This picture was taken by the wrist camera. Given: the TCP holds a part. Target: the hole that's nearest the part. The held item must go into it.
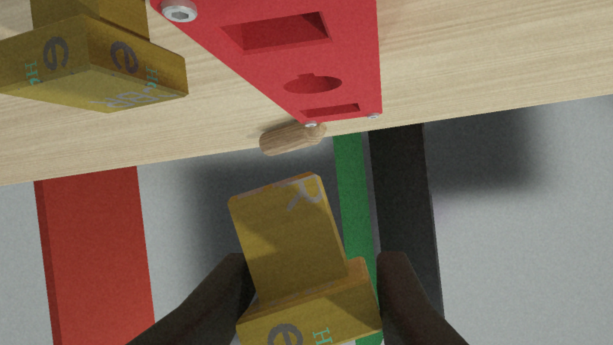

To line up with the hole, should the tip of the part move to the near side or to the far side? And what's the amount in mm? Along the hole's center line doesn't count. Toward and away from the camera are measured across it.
near side, 4.4 mm
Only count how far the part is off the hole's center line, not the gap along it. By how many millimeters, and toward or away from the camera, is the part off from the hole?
4.4 mm away from the camera.
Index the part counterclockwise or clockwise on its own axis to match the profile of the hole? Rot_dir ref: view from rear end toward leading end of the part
counterclockwise
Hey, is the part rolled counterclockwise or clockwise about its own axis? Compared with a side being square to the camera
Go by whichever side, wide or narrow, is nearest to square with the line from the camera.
counterclockwise
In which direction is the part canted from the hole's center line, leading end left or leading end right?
left
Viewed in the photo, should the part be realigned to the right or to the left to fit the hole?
Right
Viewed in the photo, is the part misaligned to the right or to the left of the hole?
Left
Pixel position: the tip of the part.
[275, 184]
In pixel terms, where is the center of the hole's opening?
[277, 35]
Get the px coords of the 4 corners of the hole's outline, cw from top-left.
[217, 28], [318, 13], [329, 41], [244, 54]
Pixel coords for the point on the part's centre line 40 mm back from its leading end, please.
[321, 322]
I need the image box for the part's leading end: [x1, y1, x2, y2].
[231, 171, 314, 196]
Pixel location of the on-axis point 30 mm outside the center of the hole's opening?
[290, 149]
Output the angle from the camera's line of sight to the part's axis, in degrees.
86 degrees
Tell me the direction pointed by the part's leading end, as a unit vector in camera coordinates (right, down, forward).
[-0.31, -0.95, -0.02]
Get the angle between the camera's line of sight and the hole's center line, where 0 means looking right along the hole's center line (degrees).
67 degrees
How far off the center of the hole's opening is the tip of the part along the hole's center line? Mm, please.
38.5 mm
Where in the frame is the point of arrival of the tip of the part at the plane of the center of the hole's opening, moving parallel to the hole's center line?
[259, 43]
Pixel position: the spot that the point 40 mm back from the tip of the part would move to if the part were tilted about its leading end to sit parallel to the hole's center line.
[292, 329]
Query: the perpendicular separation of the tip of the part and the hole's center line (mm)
6.6 mm
